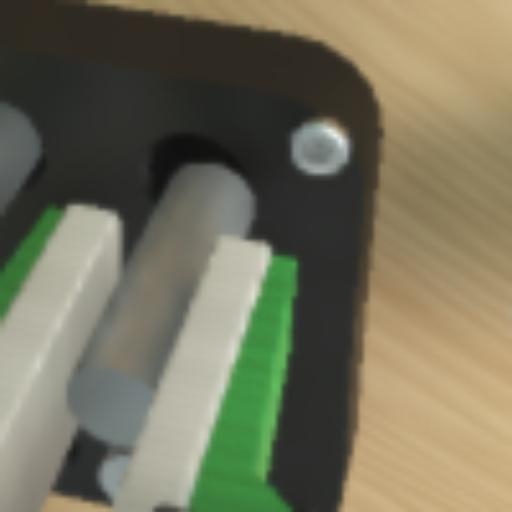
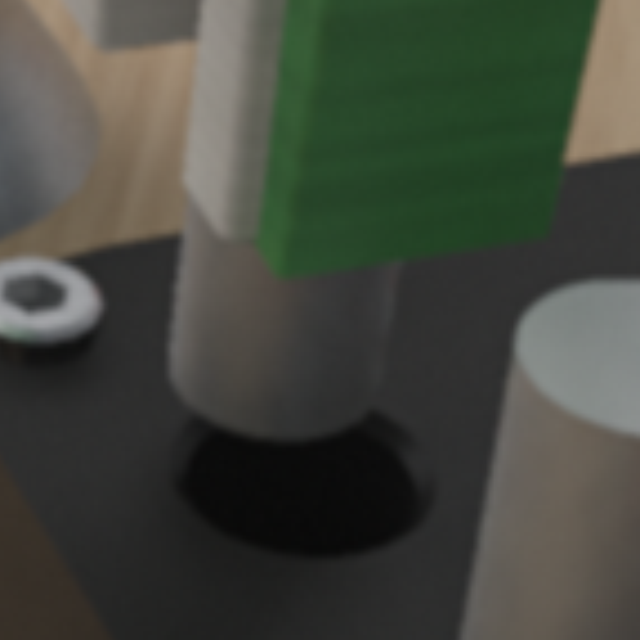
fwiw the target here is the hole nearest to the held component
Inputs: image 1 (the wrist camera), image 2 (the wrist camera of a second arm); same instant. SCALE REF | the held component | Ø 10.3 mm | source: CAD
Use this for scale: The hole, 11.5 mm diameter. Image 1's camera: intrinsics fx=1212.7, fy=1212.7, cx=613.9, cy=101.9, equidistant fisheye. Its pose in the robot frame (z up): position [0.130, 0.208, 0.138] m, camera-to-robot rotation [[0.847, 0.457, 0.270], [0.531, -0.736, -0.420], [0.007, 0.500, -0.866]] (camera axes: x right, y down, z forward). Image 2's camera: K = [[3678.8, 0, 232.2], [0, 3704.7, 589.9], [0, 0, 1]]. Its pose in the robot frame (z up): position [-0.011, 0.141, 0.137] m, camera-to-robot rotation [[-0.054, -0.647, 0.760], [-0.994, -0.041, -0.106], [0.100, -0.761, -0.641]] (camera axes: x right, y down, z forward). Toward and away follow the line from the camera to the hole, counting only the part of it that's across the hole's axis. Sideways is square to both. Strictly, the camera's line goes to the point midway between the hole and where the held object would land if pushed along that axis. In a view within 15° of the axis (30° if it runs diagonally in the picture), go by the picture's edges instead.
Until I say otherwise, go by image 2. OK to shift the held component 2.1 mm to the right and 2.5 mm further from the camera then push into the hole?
Not yet. That move goes the wrong way. Move the held component 2.1 mm to the right and 2.5 mm nearer to the camera. Then slide it straight in.
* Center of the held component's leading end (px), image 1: [211, 201]
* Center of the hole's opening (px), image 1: [193, 181]
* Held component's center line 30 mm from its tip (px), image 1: [127, 382]
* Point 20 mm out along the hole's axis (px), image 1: [141, 289]
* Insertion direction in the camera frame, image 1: [-0.01, -0.50, 0.87]
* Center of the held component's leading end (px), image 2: [274, 373]
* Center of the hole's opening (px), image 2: [303, 471]
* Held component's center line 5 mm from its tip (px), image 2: [285, 289]
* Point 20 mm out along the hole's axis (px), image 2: [352, 123]
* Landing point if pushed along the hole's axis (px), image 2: [265, 434]
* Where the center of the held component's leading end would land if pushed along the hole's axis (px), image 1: [219, 182]
